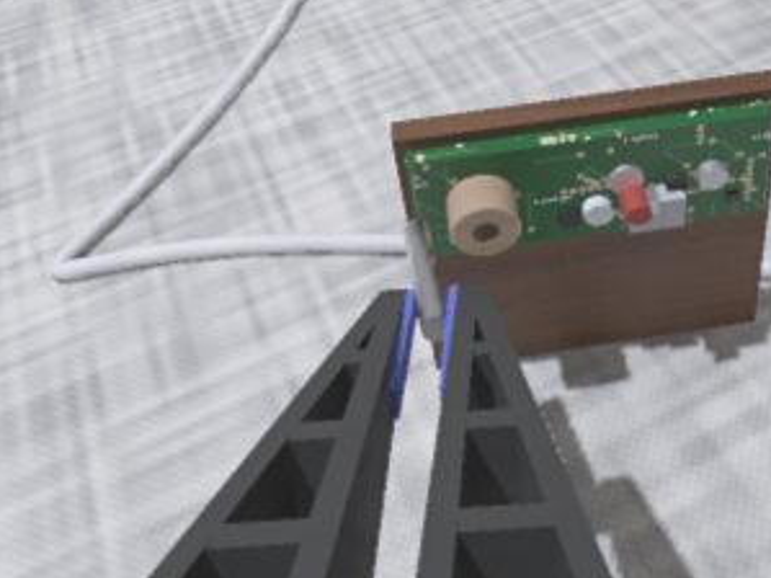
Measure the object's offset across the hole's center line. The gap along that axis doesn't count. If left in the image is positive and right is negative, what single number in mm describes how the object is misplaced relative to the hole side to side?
+12.6 mm
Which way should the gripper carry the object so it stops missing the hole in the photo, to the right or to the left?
It should carry it to the right.
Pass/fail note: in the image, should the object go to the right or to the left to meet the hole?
To the right
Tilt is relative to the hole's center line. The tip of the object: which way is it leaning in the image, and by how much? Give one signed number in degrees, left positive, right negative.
5°
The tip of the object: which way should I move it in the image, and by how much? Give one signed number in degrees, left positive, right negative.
-5°
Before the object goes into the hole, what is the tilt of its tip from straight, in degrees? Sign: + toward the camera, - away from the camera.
-17°
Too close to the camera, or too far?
Too close.
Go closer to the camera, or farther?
Farther.
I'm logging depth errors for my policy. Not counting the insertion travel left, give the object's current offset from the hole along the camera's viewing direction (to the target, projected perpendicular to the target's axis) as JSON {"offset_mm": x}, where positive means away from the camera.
{"offset_mm": -5.0}
